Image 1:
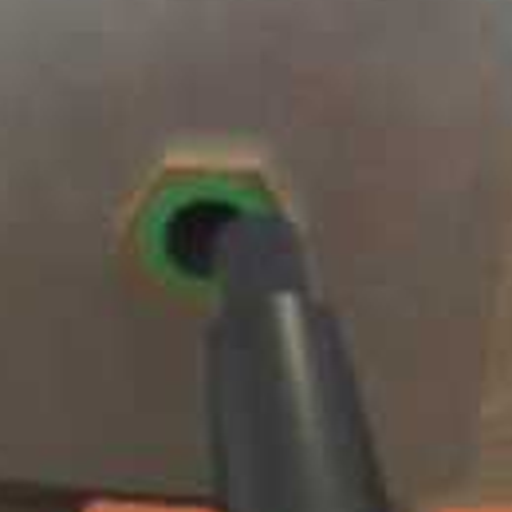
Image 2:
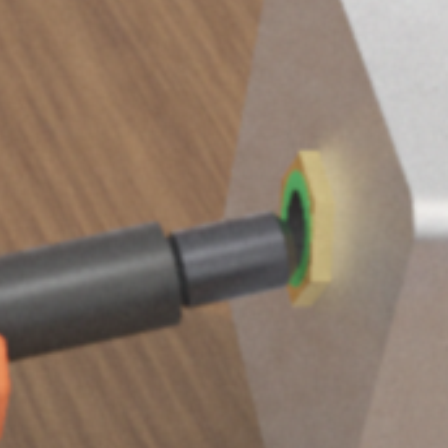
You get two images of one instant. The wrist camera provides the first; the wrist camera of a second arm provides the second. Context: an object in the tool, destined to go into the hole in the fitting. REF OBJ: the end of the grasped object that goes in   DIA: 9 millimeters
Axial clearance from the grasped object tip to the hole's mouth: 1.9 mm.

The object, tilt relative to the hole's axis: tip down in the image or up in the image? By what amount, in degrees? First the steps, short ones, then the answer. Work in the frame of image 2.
Tip at [288, 246]
30 mm back along its center line: [28, 303]
If it were straight, that would be at [22, 248]
The difference has a component of 55.2 px down in the image
At about 8.96 px/mm, that's 55.2 / 8.96 = 6.2 mm
Its back end leans asin(6.2 / 30) = 12° that way, so its tip points up in the image
Final answer: Up, 12°

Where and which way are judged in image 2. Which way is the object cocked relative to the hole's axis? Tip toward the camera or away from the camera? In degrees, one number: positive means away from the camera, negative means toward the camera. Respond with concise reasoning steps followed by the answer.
If it were straight, the object would be seen about 76° from end-on
It's seen about 77° from end-on
Its back end leans 77 - 76 = 1° away from the camera, so its tip points toward the camera
Final answer: -1

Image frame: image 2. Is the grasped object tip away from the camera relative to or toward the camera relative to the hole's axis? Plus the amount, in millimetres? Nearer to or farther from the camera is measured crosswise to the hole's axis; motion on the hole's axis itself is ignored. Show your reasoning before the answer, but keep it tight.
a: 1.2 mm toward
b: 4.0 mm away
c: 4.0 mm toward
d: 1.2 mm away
Image 2: tip at [288, 246], hole at [295, 229]
Image 1: tip at [256, 241], hole at [210, 240]
Let g be the gap along the axis, d the offset away from image 2's camera, and s the offset downward in image 2
s ≈ 2.0 mm
In image 2 it looks 0.8 mm out along the axis: 0.97 g + 0.25 d = 0.8
In image 1 it looks 4.2 mm across the axis (right is positive): -0.68 d + 0.73 s = 4.2
Solving: g = 1.9 mm, d = -4.0 mm
Final answer: c

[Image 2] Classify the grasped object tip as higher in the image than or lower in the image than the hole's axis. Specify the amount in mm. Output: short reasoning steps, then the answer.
Tip at [288, 246], hole at [295, 229]
Gap along the axis ≈ 1.9 mm
Pushed straight in, it lands at [304, 246]
Its miss has a component of 17.3 px down in the image
Scale that way ≈ 8.83 px/mm
Offset = 17.3 / 8.83 = 2.0 mm
Final answer: Lower, 2.0 mm
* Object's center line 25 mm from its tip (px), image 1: [291, 450]
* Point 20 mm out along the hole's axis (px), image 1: [194, 365]
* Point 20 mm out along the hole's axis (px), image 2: [122, 230]
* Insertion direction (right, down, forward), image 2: [1.00, -0.01, 0.06]
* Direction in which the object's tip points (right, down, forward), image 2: [0.98, -0.22, 0.03]
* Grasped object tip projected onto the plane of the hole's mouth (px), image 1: [257, 232]
